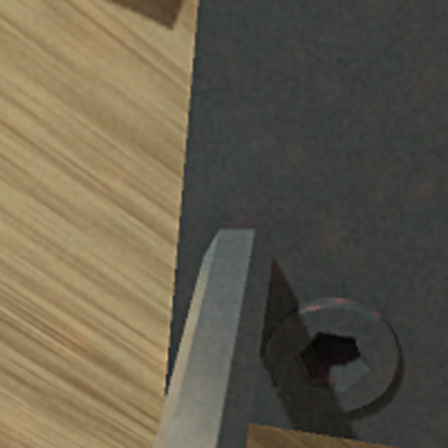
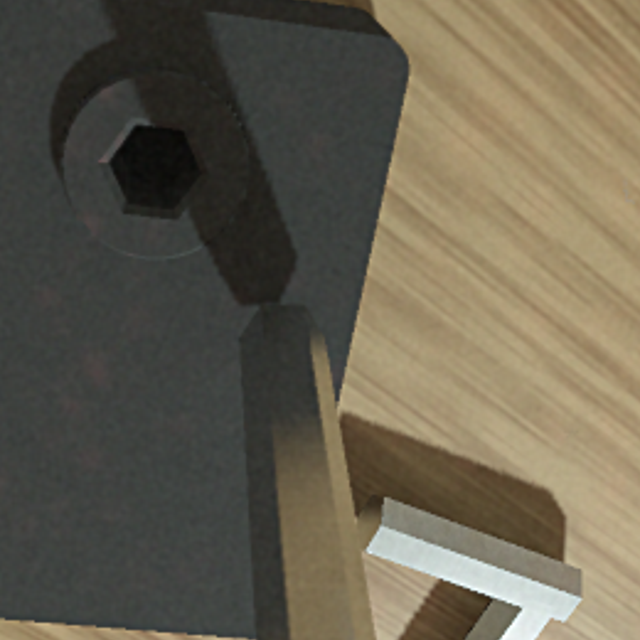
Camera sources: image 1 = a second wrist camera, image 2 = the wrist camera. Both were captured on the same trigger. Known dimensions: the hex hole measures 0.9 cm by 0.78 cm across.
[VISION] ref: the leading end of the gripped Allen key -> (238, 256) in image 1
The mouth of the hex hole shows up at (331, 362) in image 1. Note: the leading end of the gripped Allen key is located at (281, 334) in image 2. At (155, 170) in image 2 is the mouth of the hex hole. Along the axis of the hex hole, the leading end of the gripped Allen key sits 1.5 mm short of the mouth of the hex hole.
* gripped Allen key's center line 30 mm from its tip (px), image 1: (213, 380)
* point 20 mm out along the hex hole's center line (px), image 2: (152, 242)
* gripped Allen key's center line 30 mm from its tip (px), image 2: (303, 527)
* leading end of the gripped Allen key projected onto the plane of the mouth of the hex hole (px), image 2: (280, 328)
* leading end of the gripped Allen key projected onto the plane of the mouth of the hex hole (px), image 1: (239, 250)

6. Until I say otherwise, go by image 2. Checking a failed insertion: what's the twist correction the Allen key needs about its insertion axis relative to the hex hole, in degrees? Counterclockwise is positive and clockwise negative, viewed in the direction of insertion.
-8°

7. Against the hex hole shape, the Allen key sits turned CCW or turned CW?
CCW

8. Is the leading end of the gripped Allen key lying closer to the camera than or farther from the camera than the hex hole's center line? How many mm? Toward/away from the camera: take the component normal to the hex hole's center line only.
farther, 18 mm

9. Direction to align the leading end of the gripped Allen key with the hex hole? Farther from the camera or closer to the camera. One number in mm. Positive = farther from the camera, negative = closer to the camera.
-18

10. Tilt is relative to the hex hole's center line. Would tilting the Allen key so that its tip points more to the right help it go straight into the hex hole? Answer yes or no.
no

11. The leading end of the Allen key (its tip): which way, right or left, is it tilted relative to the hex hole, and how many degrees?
Right, 2°

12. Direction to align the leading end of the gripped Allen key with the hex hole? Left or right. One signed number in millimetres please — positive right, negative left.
-10

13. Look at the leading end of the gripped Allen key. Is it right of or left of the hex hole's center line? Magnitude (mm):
right, 10 mm

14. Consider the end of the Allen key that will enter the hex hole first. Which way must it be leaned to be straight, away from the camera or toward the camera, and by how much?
Away from the camera, 6°

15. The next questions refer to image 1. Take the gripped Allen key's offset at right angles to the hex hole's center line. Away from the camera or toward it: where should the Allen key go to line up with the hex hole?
Away from it
